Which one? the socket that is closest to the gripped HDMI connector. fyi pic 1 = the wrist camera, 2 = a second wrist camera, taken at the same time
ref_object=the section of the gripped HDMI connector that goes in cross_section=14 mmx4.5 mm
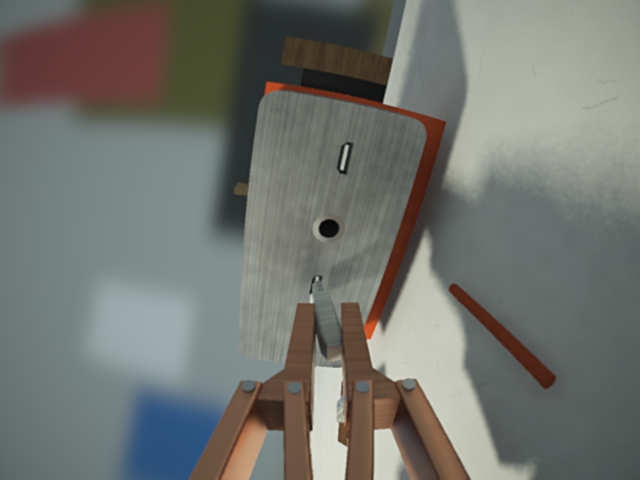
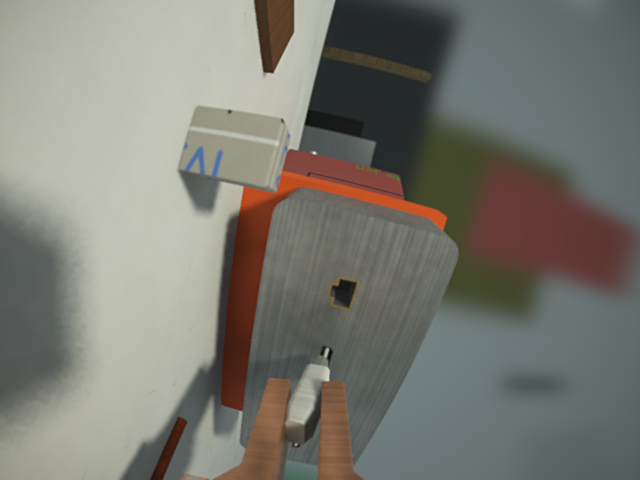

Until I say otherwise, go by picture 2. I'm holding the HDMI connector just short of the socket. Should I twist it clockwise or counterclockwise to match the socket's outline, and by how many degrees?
Clockwise, 12 degrees.

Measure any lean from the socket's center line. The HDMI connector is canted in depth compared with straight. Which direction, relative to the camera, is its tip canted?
Away from the camera

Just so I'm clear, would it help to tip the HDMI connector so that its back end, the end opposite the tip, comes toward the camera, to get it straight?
No

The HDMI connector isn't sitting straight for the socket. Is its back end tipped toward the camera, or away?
Toward

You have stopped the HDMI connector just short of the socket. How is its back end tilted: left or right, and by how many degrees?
Left, 9°

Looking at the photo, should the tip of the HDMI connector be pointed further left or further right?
It should be pointed further left.

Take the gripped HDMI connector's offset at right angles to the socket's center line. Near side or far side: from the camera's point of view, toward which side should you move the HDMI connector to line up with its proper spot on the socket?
Near side

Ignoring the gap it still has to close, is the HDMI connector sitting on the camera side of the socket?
No

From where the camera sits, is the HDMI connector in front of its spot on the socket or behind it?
behind
